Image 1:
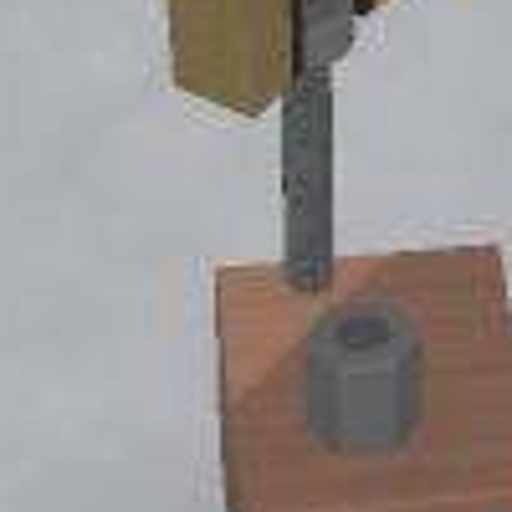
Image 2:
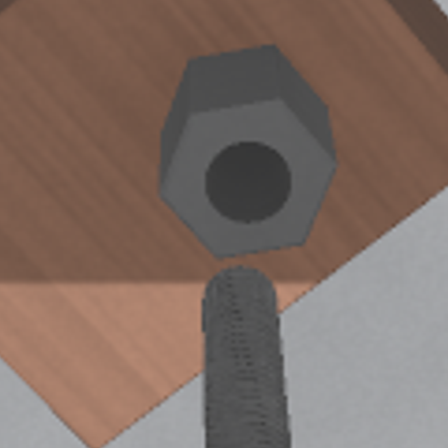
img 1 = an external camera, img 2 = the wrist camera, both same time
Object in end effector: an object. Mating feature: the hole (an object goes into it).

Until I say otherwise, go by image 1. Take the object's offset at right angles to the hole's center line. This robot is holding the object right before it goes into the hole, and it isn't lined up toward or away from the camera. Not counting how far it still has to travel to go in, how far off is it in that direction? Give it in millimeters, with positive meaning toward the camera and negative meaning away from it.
-5.2 mm

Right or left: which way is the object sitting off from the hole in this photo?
left

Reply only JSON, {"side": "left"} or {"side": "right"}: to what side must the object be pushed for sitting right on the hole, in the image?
{"side": "right"}

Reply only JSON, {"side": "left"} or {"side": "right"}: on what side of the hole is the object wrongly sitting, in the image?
{"side": "left"}
